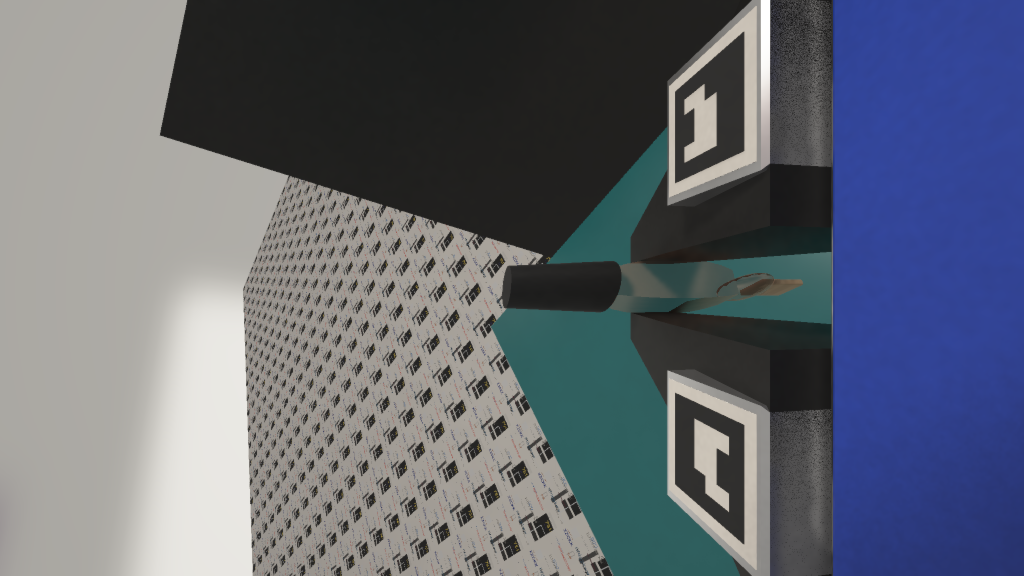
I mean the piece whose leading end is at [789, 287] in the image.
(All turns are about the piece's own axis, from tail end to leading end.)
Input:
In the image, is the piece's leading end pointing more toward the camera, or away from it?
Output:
away
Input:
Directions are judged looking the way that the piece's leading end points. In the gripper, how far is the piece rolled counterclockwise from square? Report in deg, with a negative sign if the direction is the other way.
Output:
21
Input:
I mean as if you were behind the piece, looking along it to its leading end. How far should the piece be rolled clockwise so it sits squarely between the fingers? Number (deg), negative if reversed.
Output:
21
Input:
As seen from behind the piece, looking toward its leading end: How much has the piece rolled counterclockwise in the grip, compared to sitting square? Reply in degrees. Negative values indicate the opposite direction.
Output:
21
